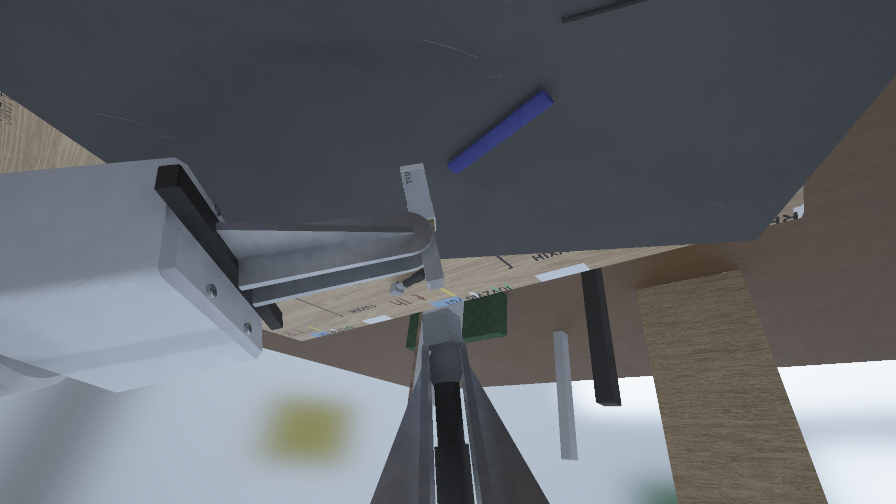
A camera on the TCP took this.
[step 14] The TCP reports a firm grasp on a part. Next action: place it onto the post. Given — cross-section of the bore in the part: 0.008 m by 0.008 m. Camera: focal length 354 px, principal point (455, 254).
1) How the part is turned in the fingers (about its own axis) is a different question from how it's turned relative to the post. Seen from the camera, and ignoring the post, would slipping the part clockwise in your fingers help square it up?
Yes
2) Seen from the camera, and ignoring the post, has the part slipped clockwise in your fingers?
No
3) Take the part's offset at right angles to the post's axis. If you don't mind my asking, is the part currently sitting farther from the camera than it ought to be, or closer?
farther
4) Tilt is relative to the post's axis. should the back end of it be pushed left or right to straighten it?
right
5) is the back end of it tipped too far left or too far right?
left
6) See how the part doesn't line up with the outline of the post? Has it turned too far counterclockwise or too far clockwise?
counterclockwise
